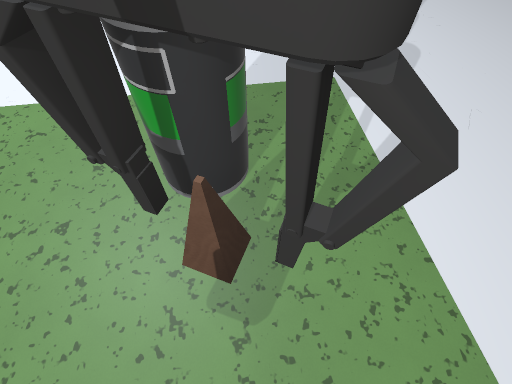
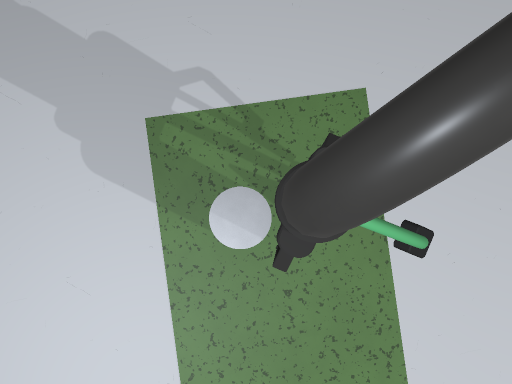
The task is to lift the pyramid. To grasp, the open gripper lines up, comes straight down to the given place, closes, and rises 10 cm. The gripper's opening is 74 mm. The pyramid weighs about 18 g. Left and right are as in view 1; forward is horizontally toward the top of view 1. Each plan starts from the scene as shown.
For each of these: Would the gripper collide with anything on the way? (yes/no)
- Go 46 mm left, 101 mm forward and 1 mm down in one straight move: yes
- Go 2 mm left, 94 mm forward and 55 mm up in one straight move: yes
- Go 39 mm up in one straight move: no
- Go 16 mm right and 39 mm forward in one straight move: yes
